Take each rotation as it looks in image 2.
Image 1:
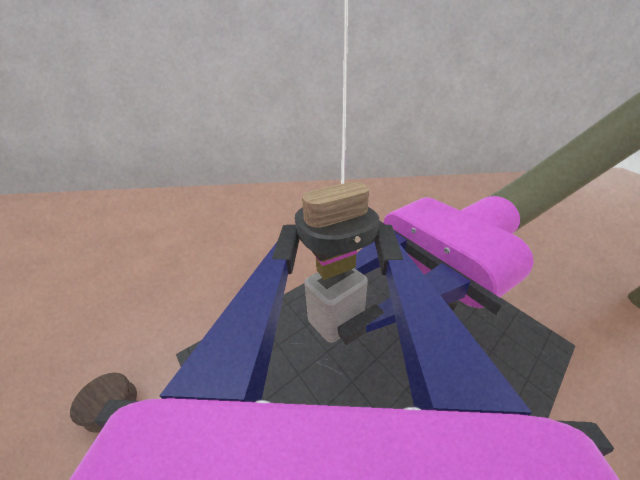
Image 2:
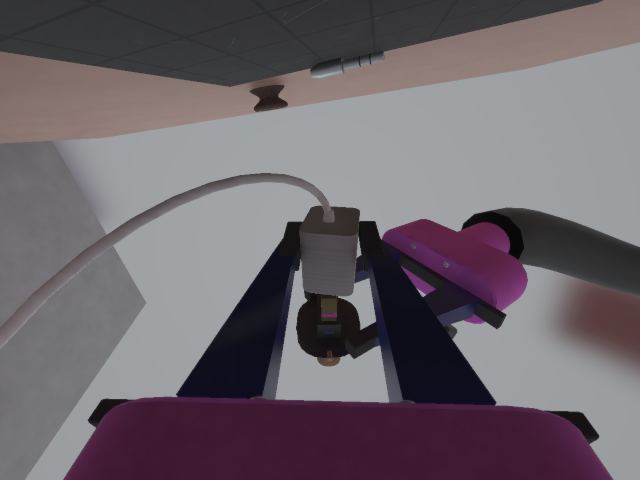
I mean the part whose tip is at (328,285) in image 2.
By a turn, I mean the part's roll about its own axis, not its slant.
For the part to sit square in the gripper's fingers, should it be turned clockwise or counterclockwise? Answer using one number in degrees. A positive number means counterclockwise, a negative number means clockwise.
30
